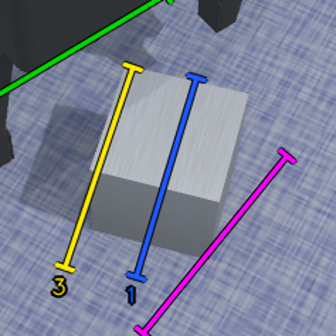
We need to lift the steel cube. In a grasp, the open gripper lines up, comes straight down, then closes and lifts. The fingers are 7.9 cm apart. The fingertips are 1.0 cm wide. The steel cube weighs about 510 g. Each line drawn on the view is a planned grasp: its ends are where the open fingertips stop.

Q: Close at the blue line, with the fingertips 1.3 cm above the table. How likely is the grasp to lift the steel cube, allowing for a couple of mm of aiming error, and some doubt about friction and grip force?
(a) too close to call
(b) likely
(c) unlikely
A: b
